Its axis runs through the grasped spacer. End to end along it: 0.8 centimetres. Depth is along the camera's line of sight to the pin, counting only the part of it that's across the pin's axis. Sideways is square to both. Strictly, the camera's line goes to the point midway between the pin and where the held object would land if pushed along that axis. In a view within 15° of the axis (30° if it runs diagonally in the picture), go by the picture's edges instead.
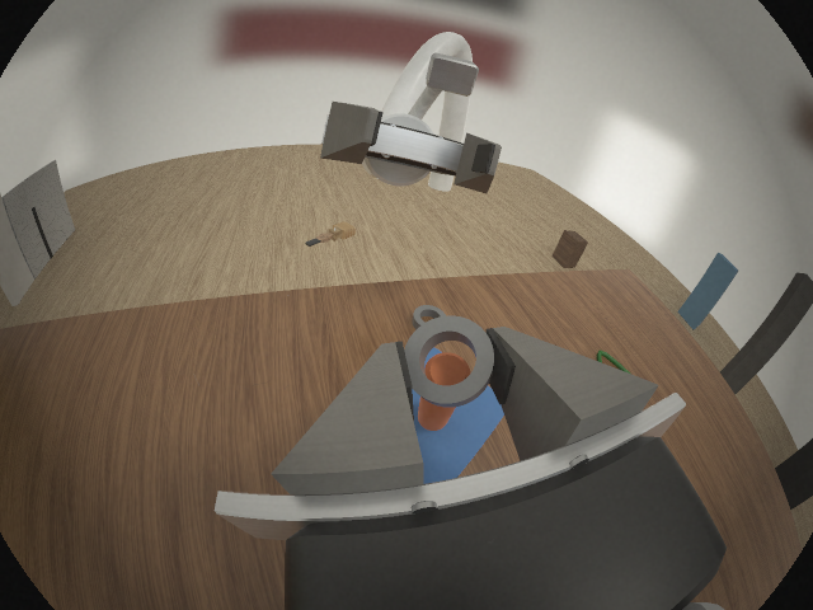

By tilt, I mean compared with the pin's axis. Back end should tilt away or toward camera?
away
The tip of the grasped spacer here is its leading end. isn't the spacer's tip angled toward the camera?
no
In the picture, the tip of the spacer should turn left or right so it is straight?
left
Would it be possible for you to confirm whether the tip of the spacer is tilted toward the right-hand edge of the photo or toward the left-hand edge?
It is tilted toward the right-hand edge.
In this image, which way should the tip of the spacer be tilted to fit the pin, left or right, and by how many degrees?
Left, 11 degrees
